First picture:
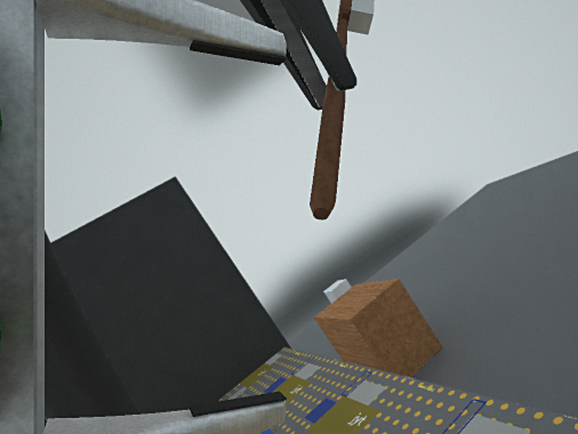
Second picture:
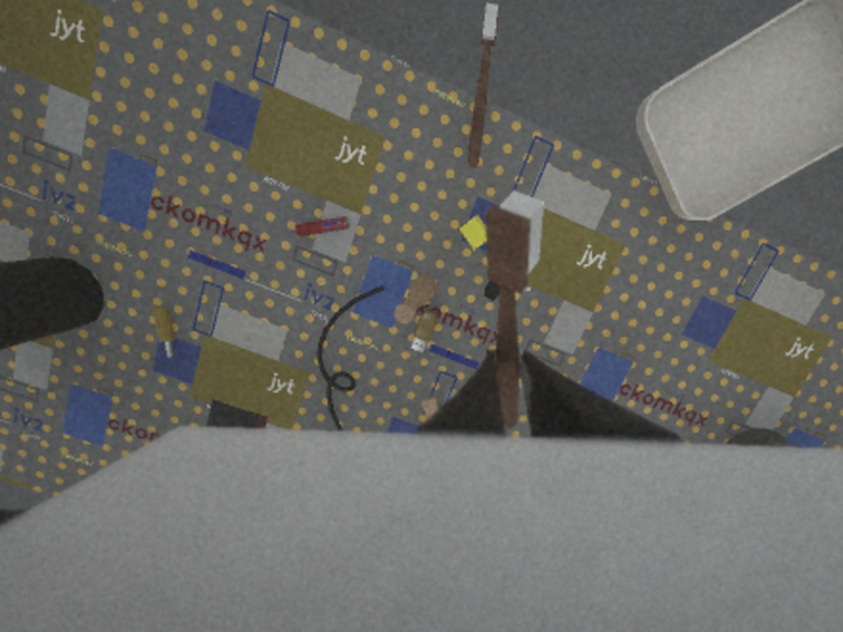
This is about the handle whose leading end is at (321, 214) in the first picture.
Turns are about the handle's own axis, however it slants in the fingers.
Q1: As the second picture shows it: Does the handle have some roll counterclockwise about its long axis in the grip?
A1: No
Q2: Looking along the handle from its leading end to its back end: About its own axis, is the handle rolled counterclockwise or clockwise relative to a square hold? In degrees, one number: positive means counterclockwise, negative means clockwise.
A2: 29.5
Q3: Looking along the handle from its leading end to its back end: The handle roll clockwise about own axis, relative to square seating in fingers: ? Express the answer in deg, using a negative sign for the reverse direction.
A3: -29.5
